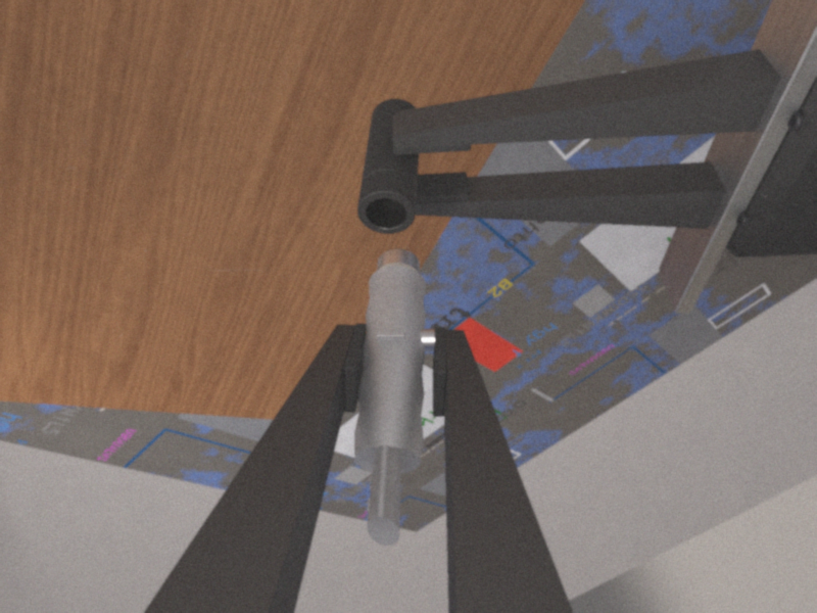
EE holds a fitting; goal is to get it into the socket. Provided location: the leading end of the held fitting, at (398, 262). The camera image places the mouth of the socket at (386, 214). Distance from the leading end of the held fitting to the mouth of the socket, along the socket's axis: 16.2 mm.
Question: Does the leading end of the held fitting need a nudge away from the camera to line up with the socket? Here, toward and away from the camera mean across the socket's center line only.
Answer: no
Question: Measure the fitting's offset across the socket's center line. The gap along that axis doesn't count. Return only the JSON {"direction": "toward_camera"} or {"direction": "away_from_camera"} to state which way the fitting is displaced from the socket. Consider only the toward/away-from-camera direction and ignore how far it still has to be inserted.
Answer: {"direction": "away_from_camera"}
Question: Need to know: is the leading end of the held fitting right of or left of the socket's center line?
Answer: right
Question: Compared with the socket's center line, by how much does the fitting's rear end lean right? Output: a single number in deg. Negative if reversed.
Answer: 1.1
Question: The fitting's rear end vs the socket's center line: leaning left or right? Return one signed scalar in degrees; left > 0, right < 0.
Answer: -1.1
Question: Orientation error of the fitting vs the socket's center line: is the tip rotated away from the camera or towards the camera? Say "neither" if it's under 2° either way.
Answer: neither
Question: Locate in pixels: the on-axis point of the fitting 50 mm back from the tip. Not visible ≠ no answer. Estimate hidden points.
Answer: (388, 443)
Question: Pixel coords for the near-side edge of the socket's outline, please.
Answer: (387, 199)
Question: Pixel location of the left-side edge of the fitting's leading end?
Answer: (378, 261)
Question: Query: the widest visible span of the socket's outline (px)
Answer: 40 px
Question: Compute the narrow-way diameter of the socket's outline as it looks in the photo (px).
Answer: 30 px
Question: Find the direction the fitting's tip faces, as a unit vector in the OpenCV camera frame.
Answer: [0.03, -0.78, 0.63]
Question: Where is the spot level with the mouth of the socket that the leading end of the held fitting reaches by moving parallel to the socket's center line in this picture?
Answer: (402, 218)
